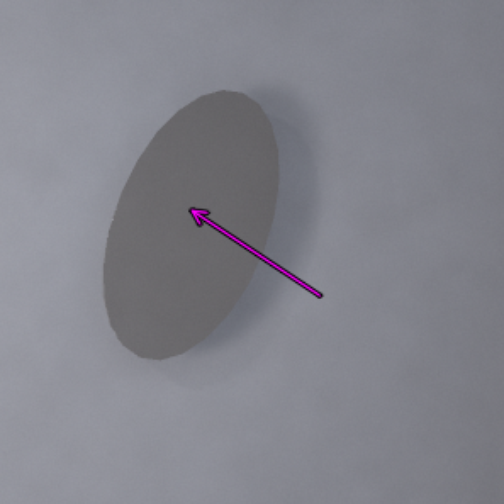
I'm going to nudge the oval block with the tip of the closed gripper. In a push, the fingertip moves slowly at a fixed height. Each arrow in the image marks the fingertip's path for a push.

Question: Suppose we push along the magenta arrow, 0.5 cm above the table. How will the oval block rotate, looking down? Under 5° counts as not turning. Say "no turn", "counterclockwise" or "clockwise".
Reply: counterclockwise
